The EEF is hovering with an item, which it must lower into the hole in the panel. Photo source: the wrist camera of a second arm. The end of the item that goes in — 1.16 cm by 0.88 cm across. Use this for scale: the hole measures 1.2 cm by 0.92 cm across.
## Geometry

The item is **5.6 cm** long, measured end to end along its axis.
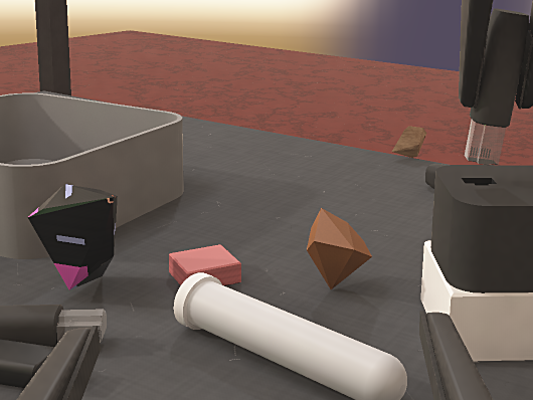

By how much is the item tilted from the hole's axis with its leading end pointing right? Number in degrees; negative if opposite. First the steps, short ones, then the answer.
Leading end at (481,160)
50 mm back along its center line: (507,27)
If it were straight, that would be at (491,26)
The difference has a component of 16.3 px right
At about 2.84 px/mm, that's 16.3 / 2.84 = 5.7 mm
Its rear end leans asin(5.7 / 50) = 7° that way, so its leading end points left
Final answer: -7
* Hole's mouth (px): (478,180)
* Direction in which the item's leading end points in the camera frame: [-0.16, 0.96, 0.23]
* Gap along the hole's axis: 8.2 mm
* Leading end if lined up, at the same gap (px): (480,159)
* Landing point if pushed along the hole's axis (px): (479,181)
